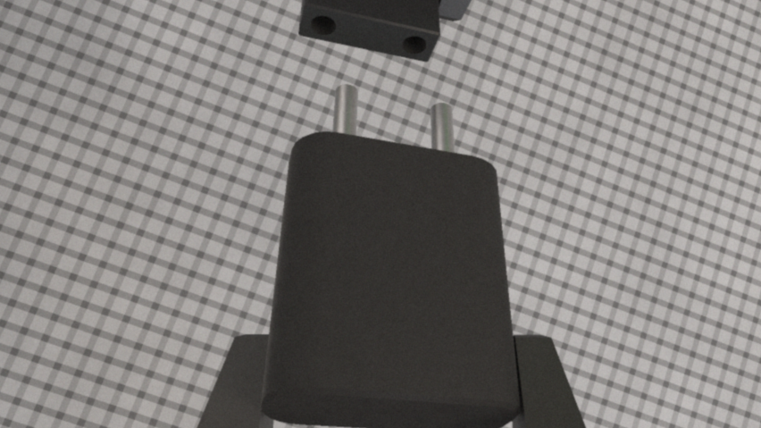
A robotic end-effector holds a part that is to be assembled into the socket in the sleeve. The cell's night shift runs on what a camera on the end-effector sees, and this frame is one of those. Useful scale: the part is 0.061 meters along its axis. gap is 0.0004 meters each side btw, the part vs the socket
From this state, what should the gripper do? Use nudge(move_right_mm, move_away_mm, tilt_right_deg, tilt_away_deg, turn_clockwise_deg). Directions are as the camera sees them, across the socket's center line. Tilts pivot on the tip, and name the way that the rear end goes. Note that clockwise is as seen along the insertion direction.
nudge(-5.2, -2.6, 0, 0, 0)

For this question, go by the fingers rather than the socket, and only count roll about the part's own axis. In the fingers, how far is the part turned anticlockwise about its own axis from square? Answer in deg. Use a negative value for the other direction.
-14.8

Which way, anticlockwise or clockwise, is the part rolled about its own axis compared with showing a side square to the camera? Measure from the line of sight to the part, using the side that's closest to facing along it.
clockwise
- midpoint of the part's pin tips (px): (394,99)
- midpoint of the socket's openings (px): (369,35)
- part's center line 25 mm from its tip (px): (394,207)
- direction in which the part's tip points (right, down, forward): [-0.02, -0.83, 0.56]
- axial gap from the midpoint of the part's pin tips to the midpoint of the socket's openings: 15 mm
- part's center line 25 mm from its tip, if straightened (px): (395,208)
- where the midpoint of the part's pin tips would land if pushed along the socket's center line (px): (394,45)
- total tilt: 0.5°
